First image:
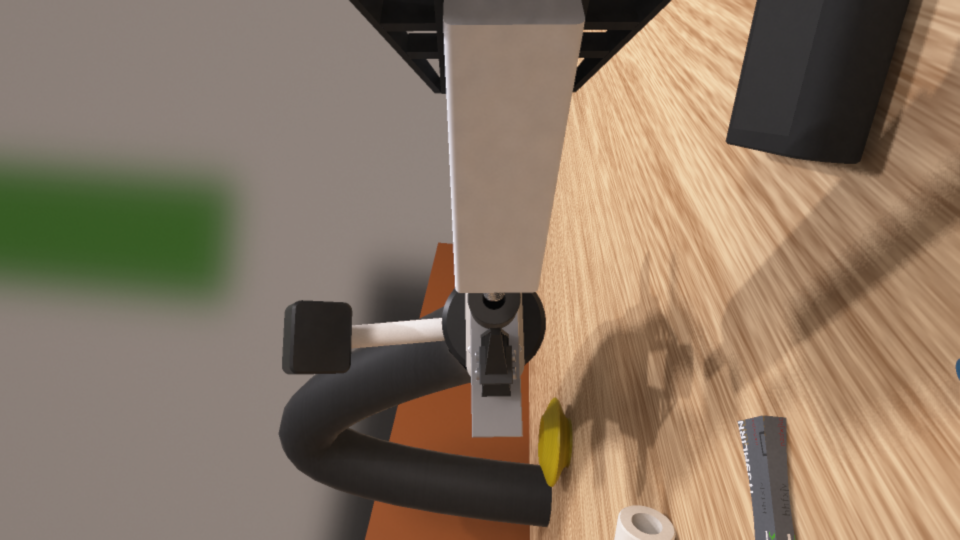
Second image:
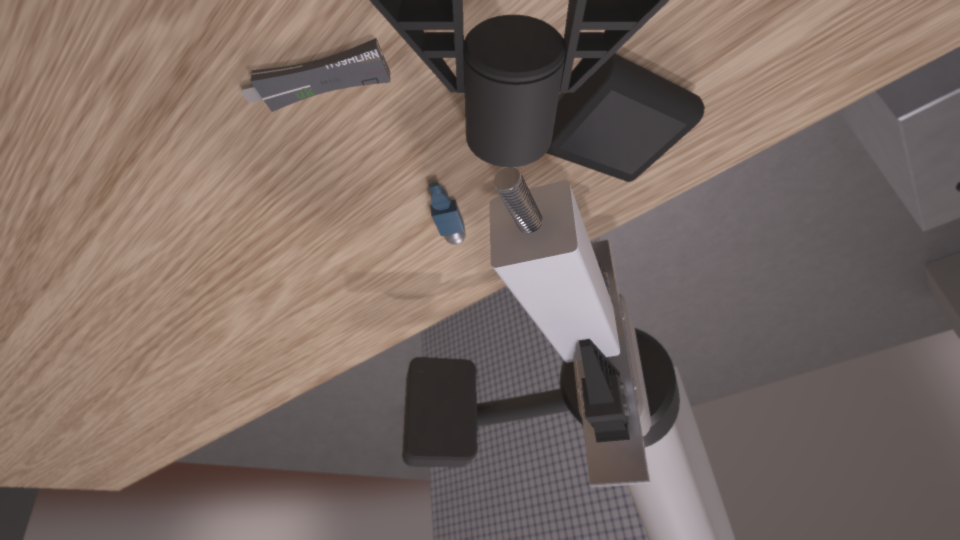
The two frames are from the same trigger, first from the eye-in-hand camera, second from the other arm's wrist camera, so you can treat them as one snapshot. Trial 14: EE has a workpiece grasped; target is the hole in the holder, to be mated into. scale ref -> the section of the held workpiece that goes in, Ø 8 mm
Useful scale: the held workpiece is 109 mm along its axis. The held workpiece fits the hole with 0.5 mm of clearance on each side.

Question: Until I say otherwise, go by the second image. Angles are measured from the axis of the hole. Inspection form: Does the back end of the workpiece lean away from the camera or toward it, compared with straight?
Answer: The back end leans 4° away from the camera.

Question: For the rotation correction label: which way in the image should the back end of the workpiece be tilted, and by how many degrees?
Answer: Left, 21°

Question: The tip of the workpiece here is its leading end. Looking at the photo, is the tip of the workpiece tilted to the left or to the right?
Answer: To the left.

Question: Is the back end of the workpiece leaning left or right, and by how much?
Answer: Right, 21°
